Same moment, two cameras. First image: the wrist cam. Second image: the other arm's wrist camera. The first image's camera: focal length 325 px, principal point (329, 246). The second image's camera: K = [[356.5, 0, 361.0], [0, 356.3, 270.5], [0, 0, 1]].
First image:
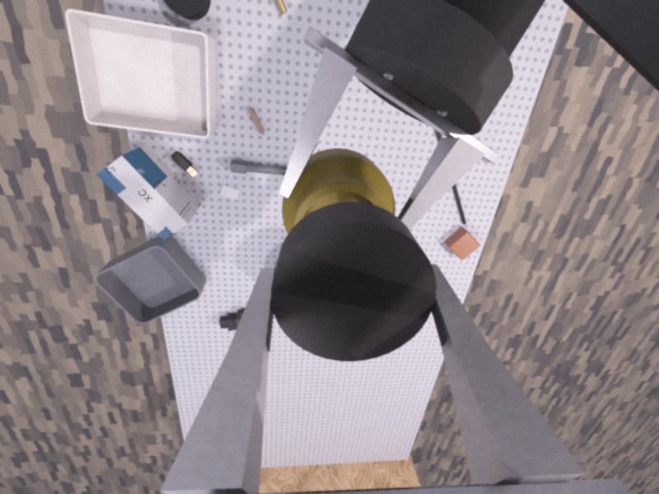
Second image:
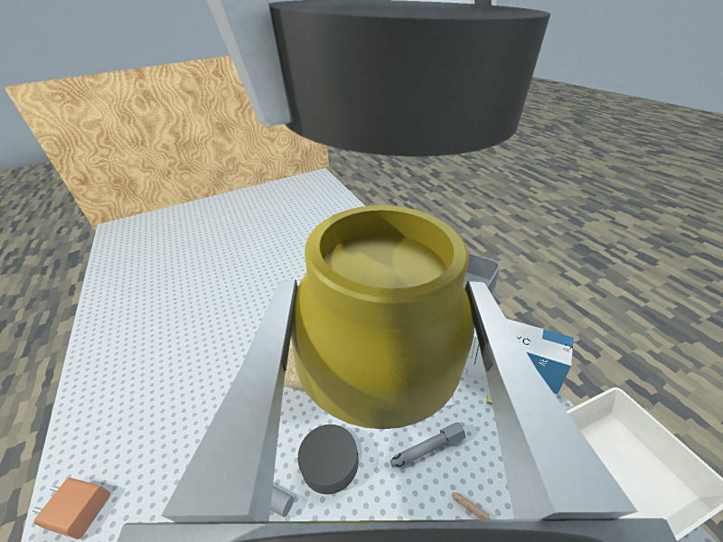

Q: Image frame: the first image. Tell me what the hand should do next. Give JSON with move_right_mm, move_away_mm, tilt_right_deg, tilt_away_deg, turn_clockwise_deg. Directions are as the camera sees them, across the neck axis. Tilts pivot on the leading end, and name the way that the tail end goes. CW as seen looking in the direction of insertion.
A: {"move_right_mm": 0.0, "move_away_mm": 0.0, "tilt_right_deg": 0, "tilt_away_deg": 0, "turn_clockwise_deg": 0}
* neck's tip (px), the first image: (342, 231)
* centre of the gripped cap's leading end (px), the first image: (348, 269)
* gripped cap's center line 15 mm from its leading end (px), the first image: (352, 288)
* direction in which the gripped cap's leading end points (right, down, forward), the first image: [-0.03, -0.42, 0.90]
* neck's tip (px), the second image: (386, 243)
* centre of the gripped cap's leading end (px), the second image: (396, 112)
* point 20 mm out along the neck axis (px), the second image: (390, 187)
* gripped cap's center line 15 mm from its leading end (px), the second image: (402, 44)
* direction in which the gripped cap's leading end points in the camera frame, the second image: [-0.02, 0.77, 0.63]
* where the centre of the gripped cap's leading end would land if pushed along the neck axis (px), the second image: (386, 243)
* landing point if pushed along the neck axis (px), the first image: (342, 231)

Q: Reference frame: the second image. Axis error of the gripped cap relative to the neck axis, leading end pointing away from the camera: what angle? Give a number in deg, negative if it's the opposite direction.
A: 0

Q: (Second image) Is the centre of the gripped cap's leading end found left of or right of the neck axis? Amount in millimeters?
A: 0.0 mm

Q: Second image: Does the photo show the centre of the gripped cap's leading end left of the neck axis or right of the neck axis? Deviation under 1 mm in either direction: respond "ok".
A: ok
